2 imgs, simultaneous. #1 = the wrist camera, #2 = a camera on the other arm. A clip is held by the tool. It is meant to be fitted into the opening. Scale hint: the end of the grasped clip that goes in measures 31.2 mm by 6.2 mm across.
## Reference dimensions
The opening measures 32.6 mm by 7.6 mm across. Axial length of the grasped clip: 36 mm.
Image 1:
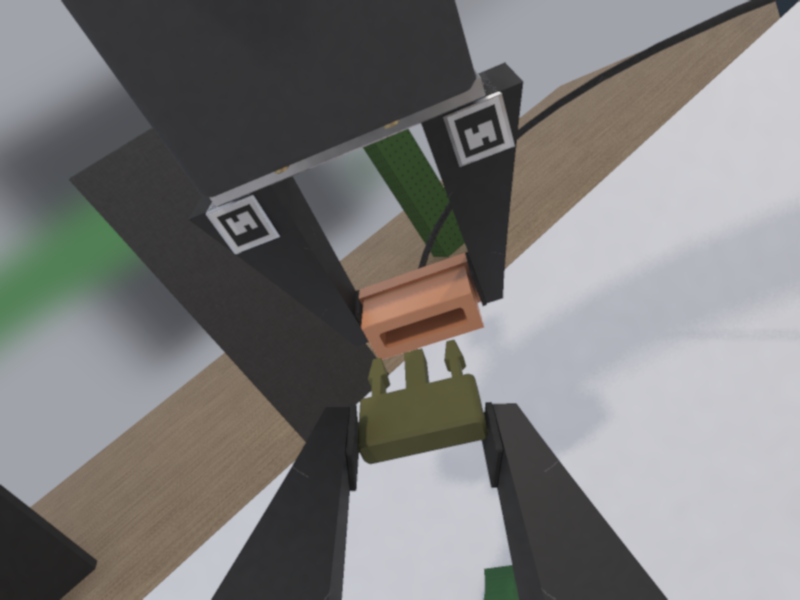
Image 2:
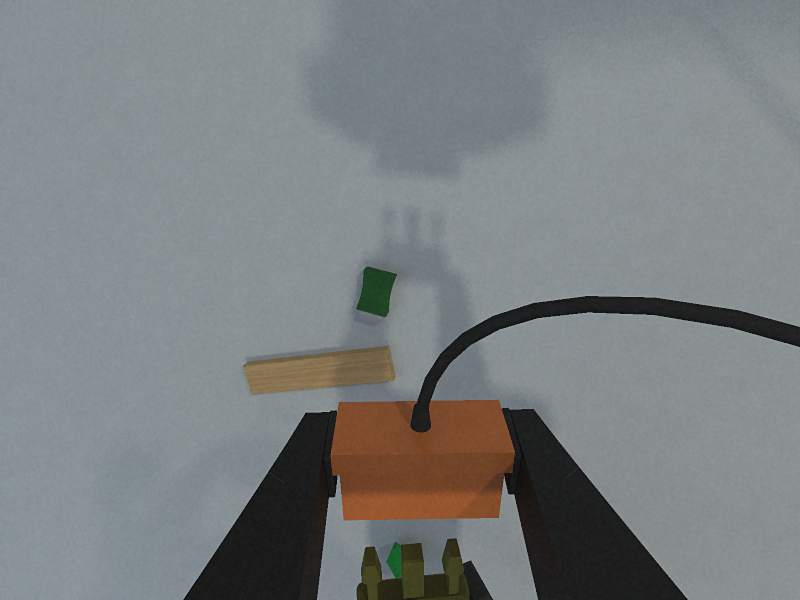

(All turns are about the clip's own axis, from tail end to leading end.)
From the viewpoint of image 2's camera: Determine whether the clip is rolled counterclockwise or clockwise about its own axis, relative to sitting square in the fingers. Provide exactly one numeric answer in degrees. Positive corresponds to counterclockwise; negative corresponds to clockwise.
-16
